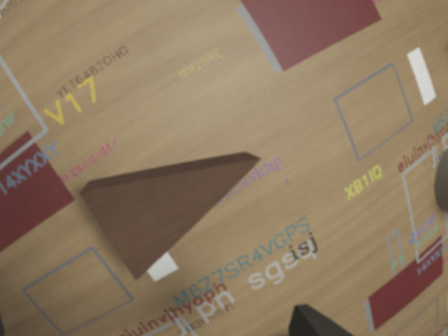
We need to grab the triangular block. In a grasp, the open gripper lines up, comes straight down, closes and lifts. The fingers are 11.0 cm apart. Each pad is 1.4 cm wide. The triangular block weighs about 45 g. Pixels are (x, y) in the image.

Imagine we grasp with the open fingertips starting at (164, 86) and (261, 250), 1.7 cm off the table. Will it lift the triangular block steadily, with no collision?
Yes
